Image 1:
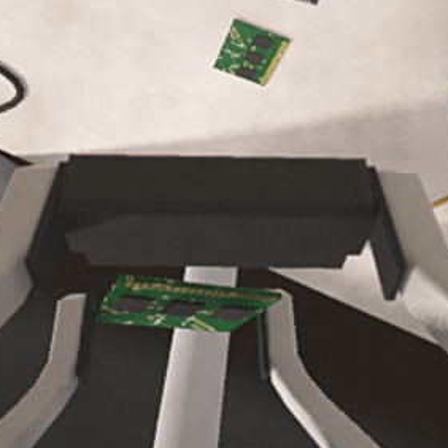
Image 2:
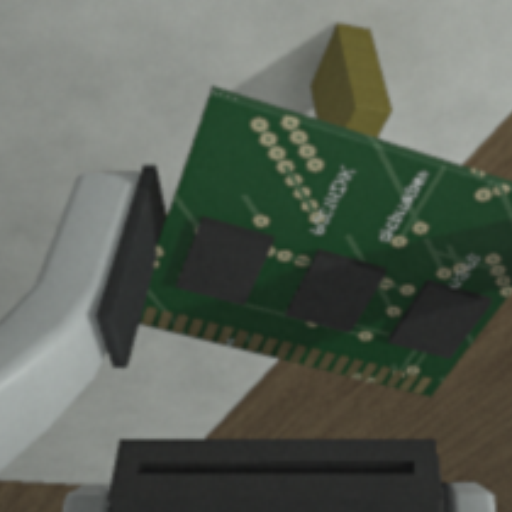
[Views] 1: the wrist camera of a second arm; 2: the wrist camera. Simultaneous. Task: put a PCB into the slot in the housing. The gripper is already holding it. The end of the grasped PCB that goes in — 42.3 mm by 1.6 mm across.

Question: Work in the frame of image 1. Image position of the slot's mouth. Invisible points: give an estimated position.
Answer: (216, 245)

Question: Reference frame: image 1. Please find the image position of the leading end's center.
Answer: (205, 286)

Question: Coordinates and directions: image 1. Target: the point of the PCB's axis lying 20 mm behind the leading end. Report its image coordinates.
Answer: (181, 308)

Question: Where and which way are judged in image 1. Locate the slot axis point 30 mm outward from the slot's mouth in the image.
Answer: (215, 302)

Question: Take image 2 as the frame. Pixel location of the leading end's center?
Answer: (287, 357)

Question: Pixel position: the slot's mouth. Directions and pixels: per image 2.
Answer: (276, 467)

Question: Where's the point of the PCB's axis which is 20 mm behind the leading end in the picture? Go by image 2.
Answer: (340, 260)

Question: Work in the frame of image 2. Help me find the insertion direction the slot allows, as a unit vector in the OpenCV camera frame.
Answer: [-0.02, 0.72, 0.69]

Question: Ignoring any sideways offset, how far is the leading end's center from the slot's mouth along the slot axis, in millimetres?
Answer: 27 mm

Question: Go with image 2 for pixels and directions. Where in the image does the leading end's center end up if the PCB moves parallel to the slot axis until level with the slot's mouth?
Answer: (292, 450)

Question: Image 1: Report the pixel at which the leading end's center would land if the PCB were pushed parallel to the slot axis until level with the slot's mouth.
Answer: (204, 233)

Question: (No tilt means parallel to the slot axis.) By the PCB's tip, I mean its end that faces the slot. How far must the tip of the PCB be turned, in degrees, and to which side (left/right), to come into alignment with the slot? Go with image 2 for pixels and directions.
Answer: 21 degrees, right

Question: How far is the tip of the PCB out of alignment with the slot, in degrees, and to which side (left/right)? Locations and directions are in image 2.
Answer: 21 degrees, left

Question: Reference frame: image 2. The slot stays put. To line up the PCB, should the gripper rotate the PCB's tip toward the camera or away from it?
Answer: Rotate the tip 3° away from the camera.

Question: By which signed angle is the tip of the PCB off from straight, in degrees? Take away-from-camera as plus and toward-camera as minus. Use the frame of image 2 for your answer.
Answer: -3°

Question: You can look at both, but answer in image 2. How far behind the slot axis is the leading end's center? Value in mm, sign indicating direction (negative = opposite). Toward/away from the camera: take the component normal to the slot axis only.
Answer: 2

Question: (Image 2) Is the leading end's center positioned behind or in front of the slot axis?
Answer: Behind

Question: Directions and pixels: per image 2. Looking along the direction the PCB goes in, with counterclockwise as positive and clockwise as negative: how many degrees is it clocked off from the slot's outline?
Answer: -2°

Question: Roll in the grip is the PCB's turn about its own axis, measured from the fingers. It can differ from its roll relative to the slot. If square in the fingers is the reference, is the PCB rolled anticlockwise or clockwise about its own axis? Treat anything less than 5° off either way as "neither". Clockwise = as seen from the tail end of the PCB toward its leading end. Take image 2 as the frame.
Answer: neither

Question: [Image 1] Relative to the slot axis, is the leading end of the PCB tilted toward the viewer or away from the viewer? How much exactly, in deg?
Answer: 6° toward

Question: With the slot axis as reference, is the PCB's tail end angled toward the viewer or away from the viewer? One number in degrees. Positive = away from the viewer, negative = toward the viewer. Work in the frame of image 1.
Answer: 6

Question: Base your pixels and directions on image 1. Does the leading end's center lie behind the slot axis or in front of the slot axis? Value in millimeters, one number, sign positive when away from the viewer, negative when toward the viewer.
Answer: 3
